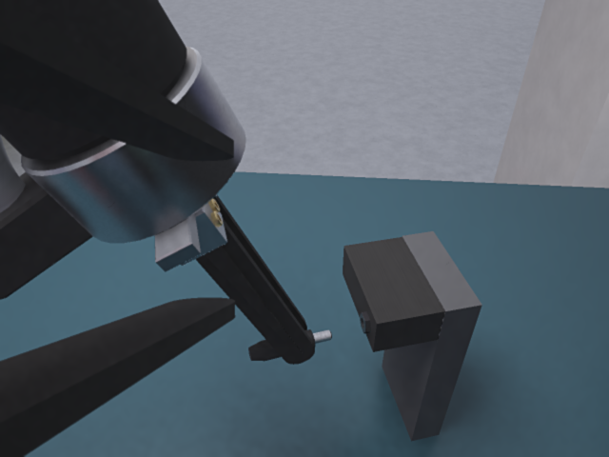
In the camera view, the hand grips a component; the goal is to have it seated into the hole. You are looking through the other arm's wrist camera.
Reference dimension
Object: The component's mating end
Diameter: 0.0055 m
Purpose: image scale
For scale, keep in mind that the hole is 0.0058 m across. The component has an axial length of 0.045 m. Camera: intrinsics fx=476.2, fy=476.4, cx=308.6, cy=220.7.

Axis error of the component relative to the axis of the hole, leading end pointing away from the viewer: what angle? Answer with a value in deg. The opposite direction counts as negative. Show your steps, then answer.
If it were straight, the component would be seen about 80° from end-on
It's seen about 73° from end-on
Its tail end leans 80 - 73 = 7° toward the viewer, so its leading end points away from the viewer
=> 7
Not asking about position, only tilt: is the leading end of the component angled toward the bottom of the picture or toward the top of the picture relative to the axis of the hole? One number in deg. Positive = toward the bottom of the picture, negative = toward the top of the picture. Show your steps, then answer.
Leading end at (330, 334)
30 mm back along its center line: (278, 347)
If it were straight, that would be at (276, 344)
The difference has a component of 2.8 px toward the bottom of the picture
At about 1.94 px/mm, that's 2.8 / 1.94 = 1.4 mm
Its tail end leans asin(1.4 / 30) = 3° that way, so its leading end points toward the top of the picture
=> -3
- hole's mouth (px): (362, 323)
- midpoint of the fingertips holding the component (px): (300, 346)
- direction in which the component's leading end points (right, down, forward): [0.94, -0.15, 0.30]
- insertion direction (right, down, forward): [0.98, -0.14, 0.17]
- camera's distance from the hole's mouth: 27.3 cm
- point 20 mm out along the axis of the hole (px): (327, 329)
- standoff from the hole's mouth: 19.1 mm
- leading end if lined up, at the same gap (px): (329, 329)
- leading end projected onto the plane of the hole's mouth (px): (364, 328)
